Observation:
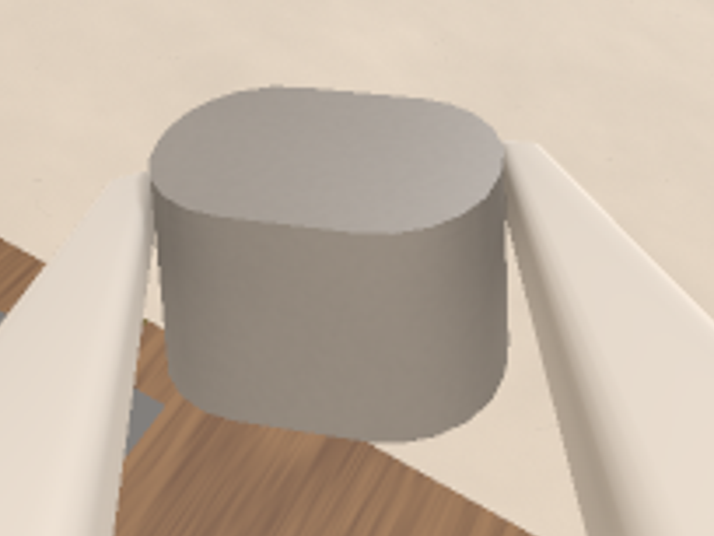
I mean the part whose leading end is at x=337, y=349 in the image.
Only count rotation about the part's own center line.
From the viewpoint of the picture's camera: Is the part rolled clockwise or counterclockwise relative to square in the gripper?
clockwise
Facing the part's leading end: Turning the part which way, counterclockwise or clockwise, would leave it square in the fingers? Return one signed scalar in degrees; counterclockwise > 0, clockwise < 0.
-20
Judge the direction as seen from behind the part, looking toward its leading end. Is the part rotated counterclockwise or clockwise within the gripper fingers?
clockwise
